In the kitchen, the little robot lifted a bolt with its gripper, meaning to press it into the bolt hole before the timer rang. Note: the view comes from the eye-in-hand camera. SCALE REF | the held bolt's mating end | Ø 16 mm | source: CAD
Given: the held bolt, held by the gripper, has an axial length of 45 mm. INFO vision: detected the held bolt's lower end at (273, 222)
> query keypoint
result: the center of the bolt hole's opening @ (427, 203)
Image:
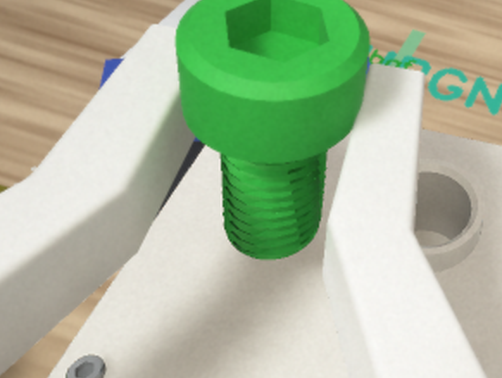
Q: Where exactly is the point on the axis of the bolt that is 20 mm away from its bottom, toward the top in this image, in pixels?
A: (275, 146)
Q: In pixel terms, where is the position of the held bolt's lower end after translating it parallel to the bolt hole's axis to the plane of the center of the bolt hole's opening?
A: (275, 236)
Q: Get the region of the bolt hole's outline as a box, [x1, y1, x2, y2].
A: [381, 168, 471, 242]
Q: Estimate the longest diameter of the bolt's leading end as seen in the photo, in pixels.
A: 89
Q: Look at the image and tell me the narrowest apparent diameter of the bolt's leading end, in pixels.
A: 69
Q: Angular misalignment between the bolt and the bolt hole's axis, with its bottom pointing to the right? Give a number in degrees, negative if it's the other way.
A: -5
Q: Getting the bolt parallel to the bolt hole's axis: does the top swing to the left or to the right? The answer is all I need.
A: left
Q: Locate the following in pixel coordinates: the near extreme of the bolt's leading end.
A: (271, 259)
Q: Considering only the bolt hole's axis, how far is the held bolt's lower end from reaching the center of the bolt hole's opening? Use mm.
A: 4 mm
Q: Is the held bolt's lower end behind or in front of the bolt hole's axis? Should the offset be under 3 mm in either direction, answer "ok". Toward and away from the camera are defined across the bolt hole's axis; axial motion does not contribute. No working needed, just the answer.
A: in front
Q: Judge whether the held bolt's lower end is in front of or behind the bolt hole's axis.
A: in front
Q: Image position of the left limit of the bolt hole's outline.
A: (381, 207)
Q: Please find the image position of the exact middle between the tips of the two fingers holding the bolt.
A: (290, 82)
